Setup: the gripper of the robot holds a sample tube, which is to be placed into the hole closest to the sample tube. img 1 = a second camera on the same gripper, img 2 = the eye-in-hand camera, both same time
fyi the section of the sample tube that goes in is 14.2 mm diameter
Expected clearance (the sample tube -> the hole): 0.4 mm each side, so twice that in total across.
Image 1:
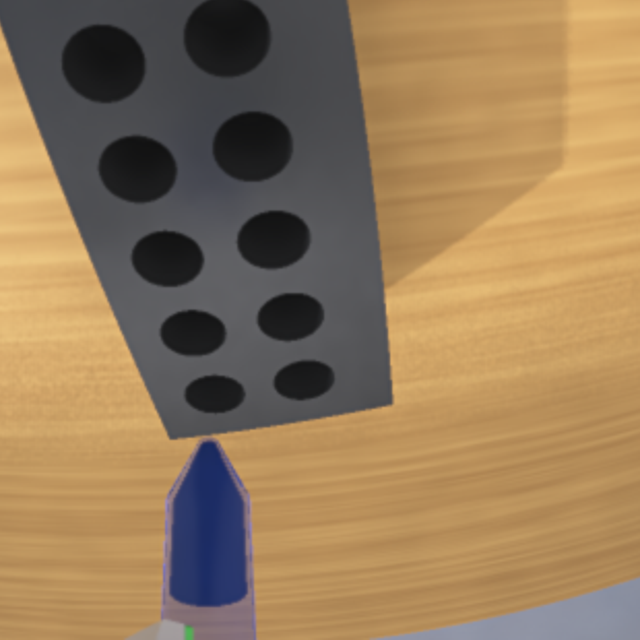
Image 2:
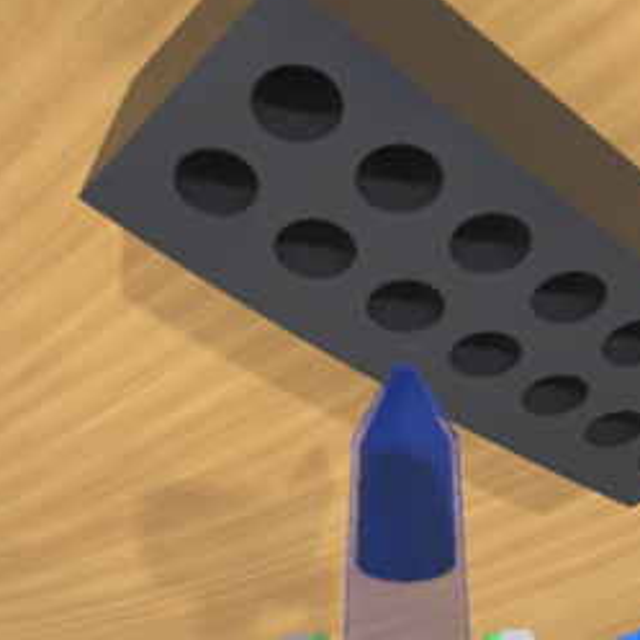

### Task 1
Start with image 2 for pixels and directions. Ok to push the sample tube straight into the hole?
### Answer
No. Move the sample tube 7 mm toward the camera. Then push it straight in.
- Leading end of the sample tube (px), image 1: x=208, y=442
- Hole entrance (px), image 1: x=193, y=333
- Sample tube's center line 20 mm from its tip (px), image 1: x=208, y=536
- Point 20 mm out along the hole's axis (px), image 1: x=191, y=402
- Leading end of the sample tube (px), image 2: x=404, y=370
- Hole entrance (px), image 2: x=399, y=179
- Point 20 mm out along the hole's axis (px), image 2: x=400, y=263
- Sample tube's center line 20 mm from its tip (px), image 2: x=405, y=490
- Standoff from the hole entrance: 35 mm
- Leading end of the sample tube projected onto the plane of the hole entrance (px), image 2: x=402, y=212
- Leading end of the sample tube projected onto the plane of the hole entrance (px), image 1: x=209, y=314
